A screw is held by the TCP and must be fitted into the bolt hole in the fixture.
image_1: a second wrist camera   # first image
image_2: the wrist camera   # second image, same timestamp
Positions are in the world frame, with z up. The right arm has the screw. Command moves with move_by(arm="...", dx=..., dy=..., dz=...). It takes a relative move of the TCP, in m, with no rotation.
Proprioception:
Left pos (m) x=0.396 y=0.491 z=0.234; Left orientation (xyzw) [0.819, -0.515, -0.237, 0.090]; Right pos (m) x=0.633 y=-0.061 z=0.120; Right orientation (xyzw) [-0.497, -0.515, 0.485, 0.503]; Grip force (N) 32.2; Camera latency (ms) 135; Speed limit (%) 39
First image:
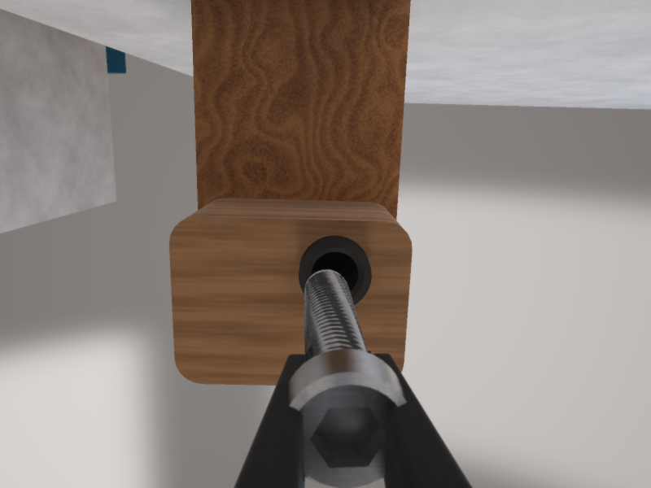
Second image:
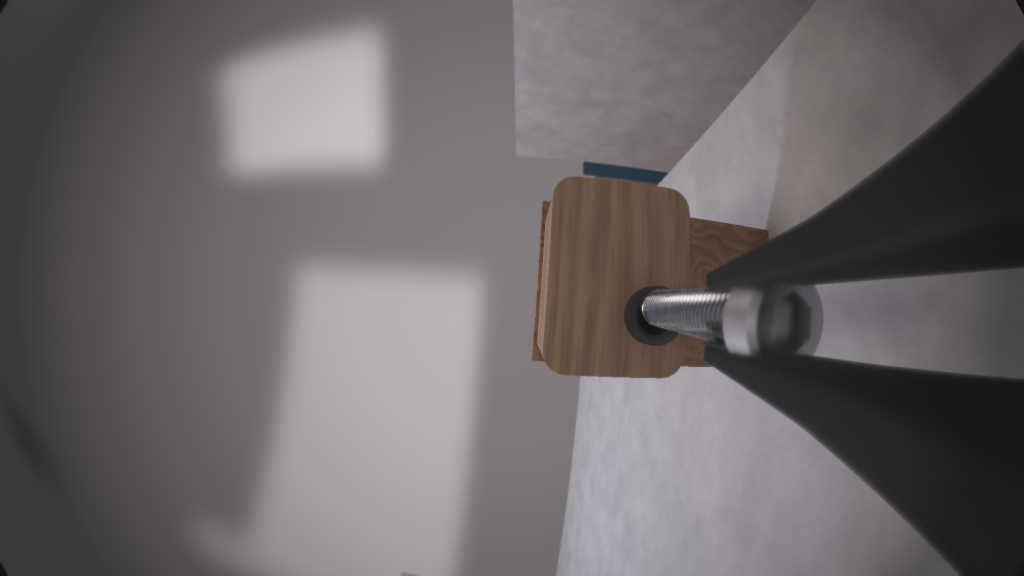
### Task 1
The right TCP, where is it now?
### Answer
x=0.633 y=-0.061 z=0.120

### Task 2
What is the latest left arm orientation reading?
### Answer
[0.819, -0.515, -0.237, 0.090]

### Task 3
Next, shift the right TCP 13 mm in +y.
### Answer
move_by(arm="right", dx=0.000, dy=0.013, dz=0.000)
